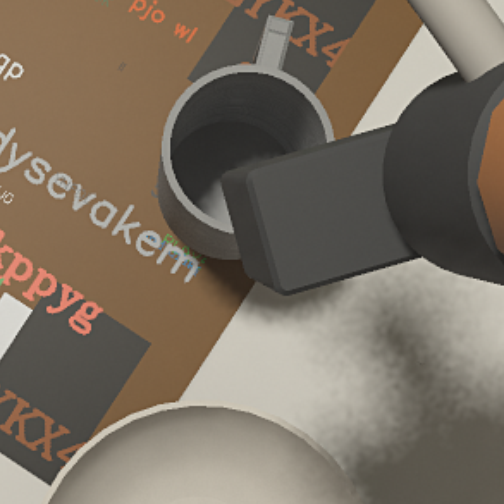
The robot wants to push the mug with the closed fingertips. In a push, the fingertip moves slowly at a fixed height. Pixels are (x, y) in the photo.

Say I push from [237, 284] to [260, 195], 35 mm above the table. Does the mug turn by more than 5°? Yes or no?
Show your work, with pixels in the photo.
In the photo, it goes mostly up.
The center of mass is at [240, 160].
The push's line passes right of the center of mass.
Pushing up, right of the center of mass, turns it counterclockwise.
Answer: Yes
